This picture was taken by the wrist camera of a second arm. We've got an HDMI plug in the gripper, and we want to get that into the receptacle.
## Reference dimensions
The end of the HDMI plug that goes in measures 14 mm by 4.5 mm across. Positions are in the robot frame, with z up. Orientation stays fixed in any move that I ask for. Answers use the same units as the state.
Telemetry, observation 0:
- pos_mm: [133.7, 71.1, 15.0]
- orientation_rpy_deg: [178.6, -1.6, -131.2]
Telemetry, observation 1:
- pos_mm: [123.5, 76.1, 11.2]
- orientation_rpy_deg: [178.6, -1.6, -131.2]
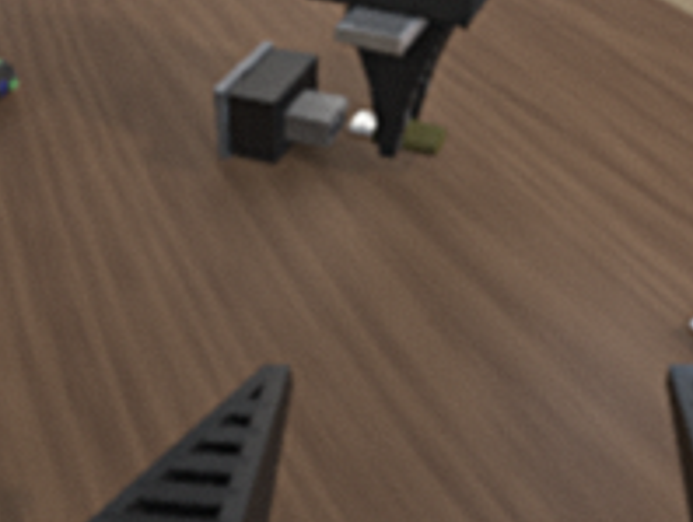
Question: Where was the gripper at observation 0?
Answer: [133.7, 71.1, 15.0]
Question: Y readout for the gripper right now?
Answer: 76.1
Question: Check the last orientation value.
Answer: [178.6, -1.6, -131.2]
